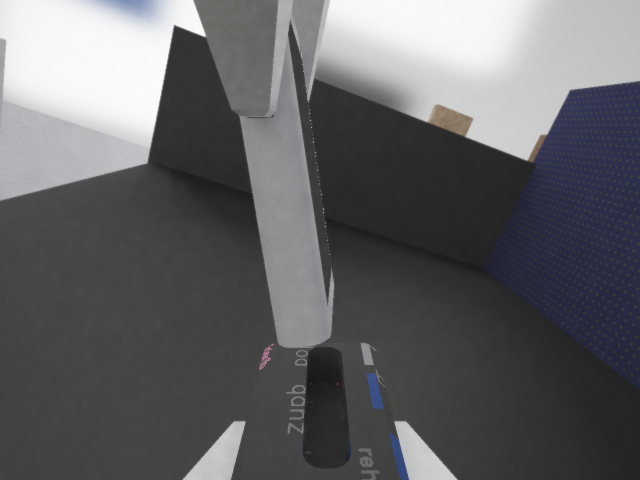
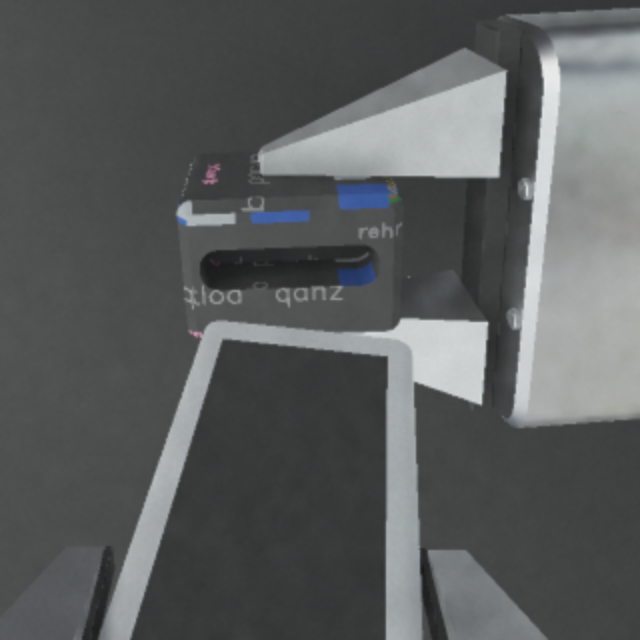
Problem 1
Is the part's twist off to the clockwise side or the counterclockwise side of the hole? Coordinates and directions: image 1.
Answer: clockwise
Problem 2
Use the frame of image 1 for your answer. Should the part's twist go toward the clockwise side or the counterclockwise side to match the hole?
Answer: counterclockwise
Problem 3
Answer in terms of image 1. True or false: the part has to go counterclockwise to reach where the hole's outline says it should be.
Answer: True.
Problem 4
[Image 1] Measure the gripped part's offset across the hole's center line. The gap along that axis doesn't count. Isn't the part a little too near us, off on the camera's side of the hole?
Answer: Yes
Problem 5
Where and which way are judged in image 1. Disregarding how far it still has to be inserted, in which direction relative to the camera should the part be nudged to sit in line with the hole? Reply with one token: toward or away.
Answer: away
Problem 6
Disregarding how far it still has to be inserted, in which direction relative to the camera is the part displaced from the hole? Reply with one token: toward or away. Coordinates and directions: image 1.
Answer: toward
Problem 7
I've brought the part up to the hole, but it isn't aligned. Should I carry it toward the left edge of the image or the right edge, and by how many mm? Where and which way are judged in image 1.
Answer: The right edge, 3.4 mm
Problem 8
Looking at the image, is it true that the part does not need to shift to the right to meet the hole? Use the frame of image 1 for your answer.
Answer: No
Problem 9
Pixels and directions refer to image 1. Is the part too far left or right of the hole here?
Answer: left
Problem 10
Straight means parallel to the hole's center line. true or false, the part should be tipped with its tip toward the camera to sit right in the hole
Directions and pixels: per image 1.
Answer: false
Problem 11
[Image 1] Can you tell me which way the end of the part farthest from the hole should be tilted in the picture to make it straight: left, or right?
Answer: Right
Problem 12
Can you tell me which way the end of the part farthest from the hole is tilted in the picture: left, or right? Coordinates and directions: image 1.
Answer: Left
